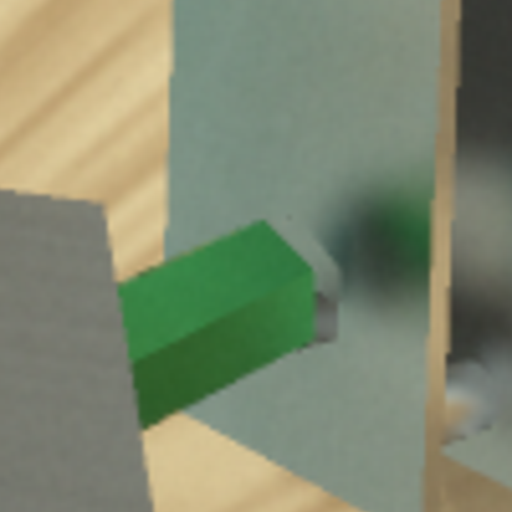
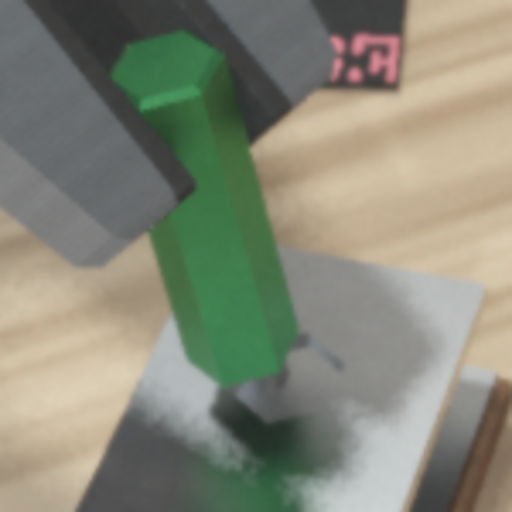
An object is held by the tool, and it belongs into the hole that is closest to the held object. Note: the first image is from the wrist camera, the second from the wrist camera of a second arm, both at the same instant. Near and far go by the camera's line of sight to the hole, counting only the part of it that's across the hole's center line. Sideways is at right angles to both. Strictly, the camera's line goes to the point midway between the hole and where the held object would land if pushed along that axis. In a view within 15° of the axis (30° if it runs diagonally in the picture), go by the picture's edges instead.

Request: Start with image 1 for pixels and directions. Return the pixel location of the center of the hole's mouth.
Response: [294, 284]
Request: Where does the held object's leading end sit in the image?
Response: [271, 283]
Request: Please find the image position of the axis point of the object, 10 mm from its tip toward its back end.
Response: [179, 329]
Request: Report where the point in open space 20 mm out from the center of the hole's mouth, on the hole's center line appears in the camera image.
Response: [90, 344]
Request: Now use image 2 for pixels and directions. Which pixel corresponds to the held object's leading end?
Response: [244, 350]
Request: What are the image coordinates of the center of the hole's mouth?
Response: [287, 376]
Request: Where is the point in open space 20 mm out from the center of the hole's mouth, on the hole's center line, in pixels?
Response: [256, 220]
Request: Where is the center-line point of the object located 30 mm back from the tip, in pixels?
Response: [166, 78]
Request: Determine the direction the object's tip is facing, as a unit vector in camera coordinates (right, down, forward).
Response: [0.21, 0.82, 0.53]
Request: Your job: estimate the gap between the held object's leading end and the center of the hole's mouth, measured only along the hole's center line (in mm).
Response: 5.1 mm
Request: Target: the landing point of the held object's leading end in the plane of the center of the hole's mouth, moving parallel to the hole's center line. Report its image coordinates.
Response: [252, 388]
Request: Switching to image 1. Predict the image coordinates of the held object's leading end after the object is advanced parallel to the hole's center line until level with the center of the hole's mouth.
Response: [320, 269]
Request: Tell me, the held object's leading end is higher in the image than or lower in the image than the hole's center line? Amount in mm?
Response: Higher, 0.5 mm
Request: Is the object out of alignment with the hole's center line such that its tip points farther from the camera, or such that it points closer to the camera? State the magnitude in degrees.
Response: Farther, 3.1 degrees
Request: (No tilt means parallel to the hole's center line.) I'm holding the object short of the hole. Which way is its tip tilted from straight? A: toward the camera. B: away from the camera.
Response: B
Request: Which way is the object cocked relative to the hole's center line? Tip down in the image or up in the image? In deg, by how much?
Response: Up, 6.5 degrees
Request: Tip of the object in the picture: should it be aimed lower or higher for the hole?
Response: lower
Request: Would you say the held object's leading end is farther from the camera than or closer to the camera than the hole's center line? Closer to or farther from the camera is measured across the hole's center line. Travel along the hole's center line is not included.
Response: Closer
